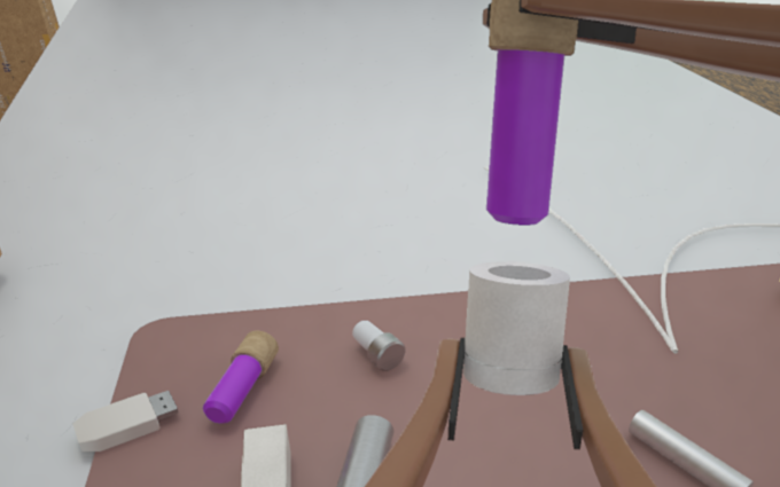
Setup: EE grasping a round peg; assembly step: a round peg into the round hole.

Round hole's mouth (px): (519, 272)
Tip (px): (516, 221)
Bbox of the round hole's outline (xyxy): [488, 265, 551, 280]
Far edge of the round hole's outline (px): (520, 265)
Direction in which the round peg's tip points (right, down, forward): [-0.07, 0.95, 0.32]
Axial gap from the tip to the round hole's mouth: 1.08 cm
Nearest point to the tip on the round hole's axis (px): (523, 222)
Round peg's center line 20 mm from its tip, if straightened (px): (524, 123)
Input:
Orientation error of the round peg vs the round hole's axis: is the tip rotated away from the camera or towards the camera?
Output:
Away
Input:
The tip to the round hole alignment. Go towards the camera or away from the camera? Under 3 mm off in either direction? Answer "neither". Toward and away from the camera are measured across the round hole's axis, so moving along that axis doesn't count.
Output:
neither
